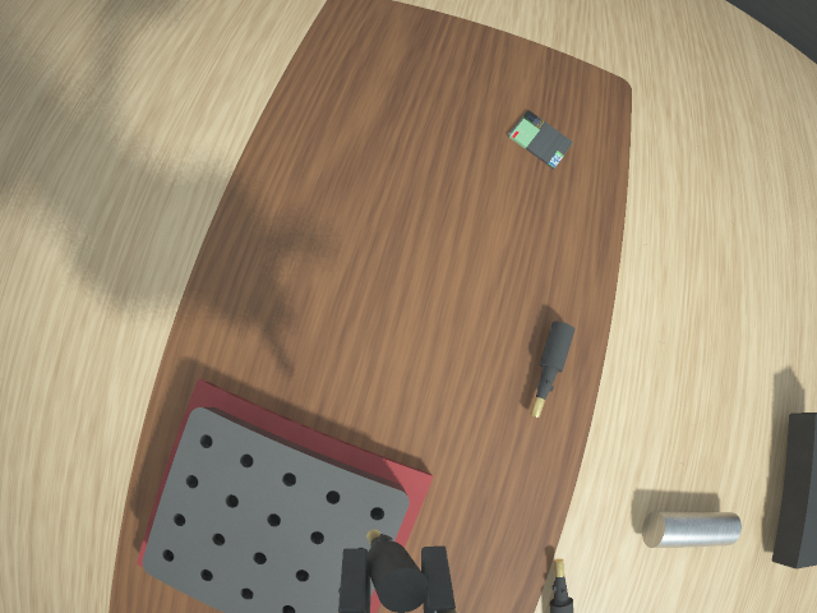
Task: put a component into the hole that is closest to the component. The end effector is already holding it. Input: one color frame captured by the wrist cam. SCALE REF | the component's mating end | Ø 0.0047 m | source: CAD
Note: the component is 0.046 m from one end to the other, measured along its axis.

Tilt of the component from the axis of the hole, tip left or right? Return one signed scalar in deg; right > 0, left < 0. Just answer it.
-7
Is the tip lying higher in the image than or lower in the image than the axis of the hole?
higher
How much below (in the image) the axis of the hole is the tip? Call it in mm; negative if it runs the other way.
-2
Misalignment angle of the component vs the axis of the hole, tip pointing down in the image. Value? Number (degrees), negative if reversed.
0
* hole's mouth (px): (377, 513)
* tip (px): (374, 535)
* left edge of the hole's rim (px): (370, 513)
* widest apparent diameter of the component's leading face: 14 px
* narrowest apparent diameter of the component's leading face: 13 px
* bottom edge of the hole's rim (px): (377, 519)
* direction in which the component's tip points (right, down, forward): [-0.22, 0.20, 0.96]
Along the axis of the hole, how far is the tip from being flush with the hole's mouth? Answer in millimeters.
Unclear when looking along the axis: roughly 23 to 43 mm. A look from the side would help.
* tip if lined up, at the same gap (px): (380, 542)
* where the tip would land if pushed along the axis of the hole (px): (372, 508)
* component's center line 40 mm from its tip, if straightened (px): (377, 583)
